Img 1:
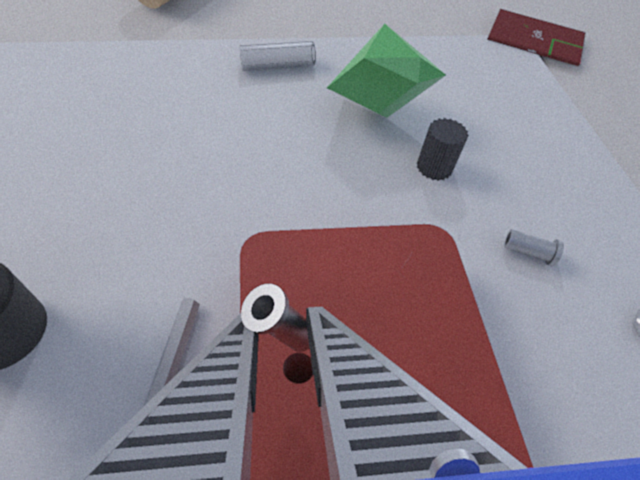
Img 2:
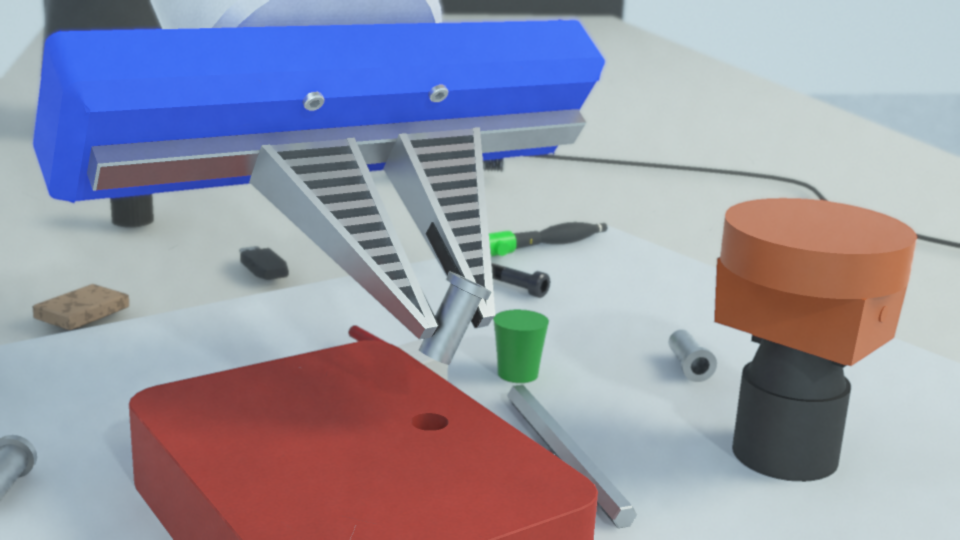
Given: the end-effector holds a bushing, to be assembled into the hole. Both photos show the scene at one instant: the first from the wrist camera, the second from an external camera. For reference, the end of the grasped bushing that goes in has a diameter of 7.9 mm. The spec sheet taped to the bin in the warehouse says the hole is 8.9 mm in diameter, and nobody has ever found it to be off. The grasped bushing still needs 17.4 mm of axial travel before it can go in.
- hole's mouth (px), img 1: [298, 367]

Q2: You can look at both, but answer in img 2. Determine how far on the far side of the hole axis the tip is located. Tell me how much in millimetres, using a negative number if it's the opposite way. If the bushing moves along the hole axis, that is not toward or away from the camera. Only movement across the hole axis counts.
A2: -2
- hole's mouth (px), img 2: [429, 421]

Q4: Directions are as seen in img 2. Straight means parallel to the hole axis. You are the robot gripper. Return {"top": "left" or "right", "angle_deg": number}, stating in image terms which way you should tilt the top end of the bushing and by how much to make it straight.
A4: {"top": "left", "angle_deg": 24.0}

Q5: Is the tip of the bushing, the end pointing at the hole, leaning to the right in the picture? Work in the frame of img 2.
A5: No
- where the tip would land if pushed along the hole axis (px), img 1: [300, 361]

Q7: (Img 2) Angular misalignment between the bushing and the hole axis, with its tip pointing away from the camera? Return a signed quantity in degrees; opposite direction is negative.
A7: -15.9
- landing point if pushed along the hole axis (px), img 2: [432, 425]
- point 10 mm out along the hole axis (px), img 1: [299, 354]
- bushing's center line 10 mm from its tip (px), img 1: [282, 322]
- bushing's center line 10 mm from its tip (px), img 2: [453, 317]
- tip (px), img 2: [434, 357]
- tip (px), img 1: [302, 336]
